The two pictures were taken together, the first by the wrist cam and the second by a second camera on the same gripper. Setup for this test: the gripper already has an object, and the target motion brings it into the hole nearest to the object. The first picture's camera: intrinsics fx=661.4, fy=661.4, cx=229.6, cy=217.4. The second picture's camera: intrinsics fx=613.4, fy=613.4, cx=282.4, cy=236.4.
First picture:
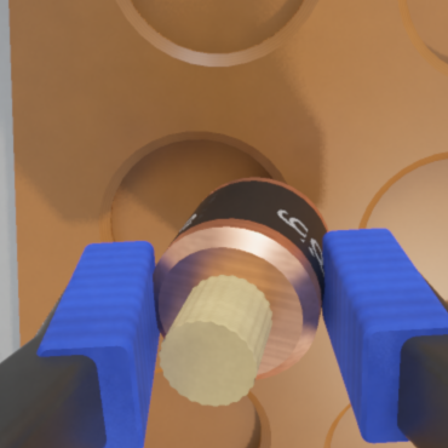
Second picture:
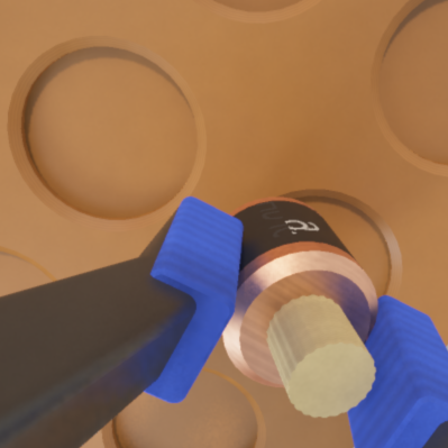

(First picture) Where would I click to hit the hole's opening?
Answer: (198, 228)

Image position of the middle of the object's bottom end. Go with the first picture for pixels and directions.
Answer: (260, 241)

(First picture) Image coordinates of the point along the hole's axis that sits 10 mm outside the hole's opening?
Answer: (197, 250)

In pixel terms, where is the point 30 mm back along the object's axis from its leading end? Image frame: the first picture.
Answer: (220, 333)

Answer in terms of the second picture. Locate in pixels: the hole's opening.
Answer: (312, 275)

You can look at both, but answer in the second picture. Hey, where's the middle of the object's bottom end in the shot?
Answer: (267, 254)

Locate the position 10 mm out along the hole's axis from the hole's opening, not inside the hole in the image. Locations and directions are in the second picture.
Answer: (316, 298)

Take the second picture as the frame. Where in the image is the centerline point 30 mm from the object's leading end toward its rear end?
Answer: (316, 349)

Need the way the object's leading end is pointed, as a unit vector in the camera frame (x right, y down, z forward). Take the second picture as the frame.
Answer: [-0.25, -0.42, 0.87]

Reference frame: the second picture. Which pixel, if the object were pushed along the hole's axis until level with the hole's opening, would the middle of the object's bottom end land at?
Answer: (267, 246)

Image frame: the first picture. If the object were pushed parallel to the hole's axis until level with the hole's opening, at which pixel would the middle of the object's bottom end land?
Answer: (259, 231)

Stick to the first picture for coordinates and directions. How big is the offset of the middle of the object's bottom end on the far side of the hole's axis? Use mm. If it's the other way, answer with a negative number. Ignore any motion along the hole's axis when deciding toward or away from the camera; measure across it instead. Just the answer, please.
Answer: 1.5

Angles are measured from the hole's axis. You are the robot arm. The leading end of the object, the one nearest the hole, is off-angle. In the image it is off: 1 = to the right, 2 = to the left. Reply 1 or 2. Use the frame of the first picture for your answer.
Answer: 1

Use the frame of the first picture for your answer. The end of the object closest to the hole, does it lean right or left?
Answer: It leans right.

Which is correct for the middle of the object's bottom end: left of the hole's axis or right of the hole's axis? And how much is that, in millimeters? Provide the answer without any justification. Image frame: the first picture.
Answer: Right, 10.6 mm

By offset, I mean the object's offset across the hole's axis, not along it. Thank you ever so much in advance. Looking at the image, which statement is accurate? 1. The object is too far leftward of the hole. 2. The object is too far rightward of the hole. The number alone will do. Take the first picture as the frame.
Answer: 2

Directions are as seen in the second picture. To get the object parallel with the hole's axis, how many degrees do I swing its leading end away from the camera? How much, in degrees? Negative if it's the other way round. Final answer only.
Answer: 7.0

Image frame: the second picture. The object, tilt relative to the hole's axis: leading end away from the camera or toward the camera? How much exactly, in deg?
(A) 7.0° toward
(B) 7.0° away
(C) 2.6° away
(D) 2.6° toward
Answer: A
